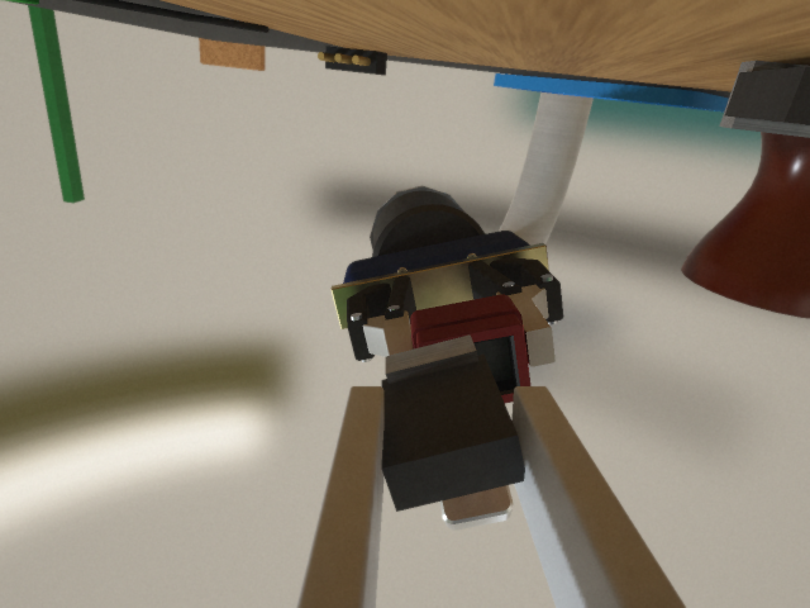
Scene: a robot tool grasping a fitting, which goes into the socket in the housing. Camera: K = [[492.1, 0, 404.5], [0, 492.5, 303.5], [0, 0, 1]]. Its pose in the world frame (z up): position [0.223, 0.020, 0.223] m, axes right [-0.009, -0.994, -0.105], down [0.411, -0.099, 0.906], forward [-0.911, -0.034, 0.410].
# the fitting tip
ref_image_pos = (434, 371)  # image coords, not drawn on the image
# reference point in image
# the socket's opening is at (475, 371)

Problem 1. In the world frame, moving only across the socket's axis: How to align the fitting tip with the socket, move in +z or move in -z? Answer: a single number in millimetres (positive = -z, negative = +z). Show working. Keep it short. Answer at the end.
Move right ≈ 11.5 mm, along [-0.04, -0.94, -0.34]
Move away from the camera ≈ 9.1 mm, along [0.08, -0.34, 0.94]
z: 11.5 × -0.34 + 9.1 × 0.94 = 4.6 mm
Answer: -4.6
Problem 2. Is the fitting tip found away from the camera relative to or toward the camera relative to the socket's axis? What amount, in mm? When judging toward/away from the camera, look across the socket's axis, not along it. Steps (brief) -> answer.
Tip at (434, 371), socket at (475, 371)
Gap along the axis ≈ 11.8 mm
Pushed straight in, it lands at (432, 353)
Its miss has a component of 27.1 px toward the camera
Scale that way ≈ 2.99 px/mm
Offset = 27.1 / 2.99 = 9.1 mm
Answer: Toward, 9.1 mm
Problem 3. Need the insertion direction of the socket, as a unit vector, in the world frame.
[-1.00, 0.01, 0.09]
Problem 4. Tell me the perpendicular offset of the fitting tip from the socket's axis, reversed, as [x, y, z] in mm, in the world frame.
[0.3, -13.9, 4.5]
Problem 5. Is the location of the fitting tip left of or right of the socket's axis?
Left
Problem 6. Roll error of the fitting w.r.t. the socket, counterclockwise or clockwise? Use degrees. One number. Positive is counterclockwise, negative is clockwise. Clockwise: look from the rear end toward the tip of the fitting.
4
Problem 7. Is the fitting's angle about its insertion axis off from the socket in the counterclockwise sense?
Yes.
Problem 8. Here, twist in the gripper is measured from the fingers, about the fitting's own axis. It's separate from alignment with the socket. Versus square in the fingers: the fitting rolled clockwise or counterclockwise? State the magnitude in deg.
Counterclockwise, 15°
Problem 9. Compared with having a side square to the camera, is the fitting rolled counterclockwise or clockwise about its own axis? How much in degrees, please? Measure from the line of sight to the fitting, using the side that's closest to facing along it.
Counterclockwise, 3°
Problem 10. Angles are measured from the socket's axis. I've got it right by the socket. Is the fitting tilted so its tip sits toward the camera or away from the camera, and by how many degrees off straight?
Tip toward the camera, 3°
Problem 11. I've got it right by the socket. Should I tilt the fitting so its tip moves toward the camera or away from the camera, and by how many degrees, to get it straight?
Tip away from the camera, 3°
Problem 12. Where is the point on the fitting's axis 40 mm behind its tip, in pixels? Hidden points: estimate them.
(454, 468)
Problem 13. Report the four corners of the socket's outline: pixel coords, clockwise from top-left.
(432, 352), (511, 338), (518, 389), (442, 403)
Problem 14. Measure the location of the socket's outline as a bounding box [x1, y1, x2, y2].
[432, 338, 518, 403]
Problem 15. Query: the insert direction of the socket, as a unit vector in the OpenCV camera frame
[-0.01, -0.33, 0.95]
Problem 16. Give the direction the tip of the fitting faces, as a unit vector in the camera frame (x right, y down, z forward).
[-0.04, -0.36, 0.93]
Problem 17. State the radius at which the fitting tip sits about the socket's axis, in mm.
14.7 mm
